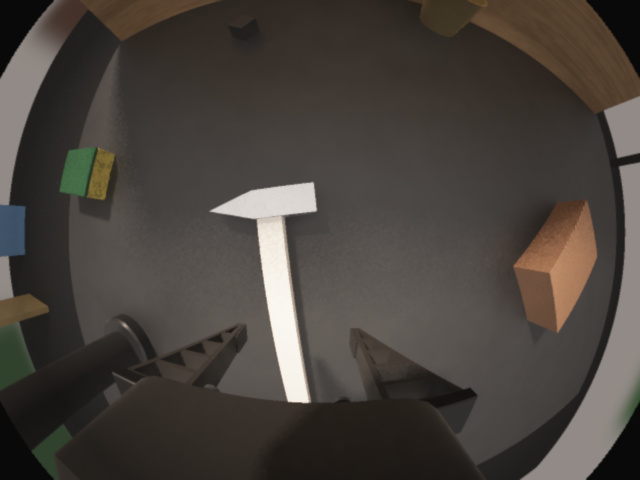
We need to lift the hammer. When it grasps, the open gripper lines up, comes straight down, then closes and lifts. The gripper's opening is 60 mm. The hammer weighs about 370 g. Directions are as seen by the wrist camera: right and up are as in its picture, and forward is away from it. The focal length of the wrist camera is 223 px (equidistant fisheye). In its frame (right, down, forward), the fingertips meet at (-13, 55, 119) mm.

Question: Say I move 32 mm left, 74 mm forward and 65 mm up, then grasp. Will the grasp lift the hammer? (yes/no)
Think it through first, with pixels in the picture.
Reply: Open fingertips: (237, 228) and (302, 229)
Their height above the table: 7 mm
Way in: clear.
The fingers overlap it by 10 mm from their tips.
Width at the pads: 22 mm
Once gripped, the pads press on it about 5° from head-on.
Weight: about 370 g
Center of mass: (274, 227), 2 mm horizontally from the middle of where it's gripped
The pads can hold that.
Answer: yes

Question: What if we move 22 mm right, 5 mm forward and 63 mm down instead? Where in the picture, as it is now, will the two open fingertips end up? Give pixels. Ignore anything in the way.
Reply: (290, 408) and (375, 406)

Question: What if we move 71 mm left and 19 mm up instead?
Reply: (152, 291) and (227, 302)

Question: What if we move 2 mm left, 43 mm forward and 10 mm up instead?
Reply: (260, 298) and (340, 300)

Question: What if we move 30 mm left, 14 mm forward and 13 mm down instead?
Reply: (214, 336) and (299, 344)

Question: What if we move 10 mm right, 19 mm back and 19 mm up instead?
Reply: (250, 313) and (375, 316)

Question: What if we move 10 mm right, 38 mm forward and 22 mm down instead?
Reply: (276, 339) and (354, 340)

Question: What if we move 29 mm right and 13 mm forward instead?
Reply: (298, 326) and (391, 324)
